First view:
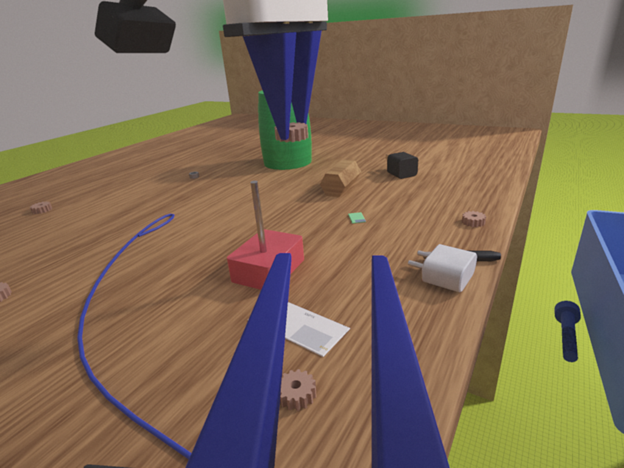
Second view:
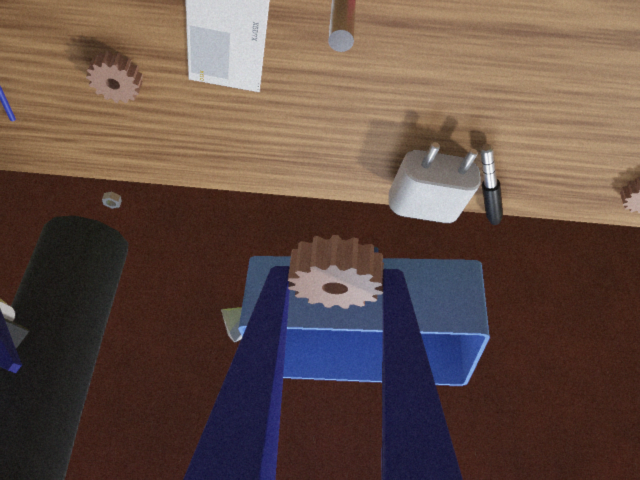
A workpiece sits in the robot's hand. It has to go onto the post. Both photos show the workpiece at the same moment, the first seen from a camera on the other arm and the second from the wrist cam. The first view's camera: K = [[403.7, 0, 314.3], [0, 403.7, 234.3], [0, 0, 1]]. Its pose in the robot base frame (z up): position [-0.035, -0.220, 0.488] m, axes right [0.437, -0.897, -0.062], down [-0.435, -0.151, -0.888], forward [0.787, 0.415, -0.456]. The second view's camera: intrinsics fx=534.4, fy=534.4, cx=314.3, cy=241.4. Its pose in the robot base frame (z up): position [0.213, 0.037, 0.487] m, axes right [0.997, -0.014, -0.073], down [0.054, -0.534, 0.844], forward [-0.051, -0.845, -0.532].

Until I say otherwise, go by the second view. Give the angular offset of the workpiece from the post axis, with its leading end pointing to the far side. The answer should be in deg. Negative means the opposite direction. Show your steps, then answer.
If it were straight, the workpiece would be seen about 60° from end-on
It's seen about 61° from end-on
Its rear end leans 61 - 60 = 1° to the far side, so its leading end points to the near side
=> -1
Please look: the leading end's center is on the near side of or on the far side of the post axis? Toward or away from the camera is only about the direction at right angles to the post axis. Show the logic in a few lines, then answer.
The second view: leading end at (337, 259), post at (341, 41)
The first view: leading end at (291, 137), post at (254, 181)
Let g be the gap along the axis, d the offset away from the second view's camera, and s the offset to the right in the second view
s ≈ 2.4 mm
In the second view it looks 50.7 mm out along the axis: 0.6 g + 0.8 d - 0.01 s = 50.7
In the first view it looks 27.5 mm out along the axis: 0.95 g - 0.2 d + 0.26 s = 27.5
Solving: g = 36.0 mm, d = 36.4 mm
=> Far side
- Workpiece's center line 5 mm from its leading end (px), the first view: (291, 130)
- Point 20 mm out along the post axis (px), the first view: (250, 156)
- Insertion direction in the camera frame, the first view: [0.06, 0.89, 0.46]
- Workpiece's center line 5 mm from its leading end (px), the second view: (335, 277)
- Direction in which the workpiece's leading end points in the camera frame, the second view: [0.09, -0.85, 0.51]
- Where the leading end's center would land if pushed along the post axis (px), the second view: (343, 150)
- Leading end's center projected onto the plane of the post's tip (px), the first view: (296, 185)
